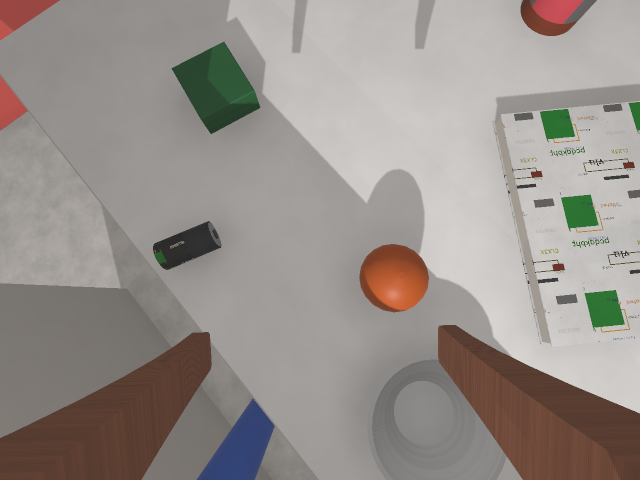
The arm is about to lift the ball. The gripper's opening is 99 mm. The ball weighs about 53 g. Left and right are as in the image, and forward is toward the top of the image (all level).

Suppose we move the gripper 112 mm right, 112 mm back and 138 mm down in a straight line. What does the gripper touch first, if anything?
The bowl
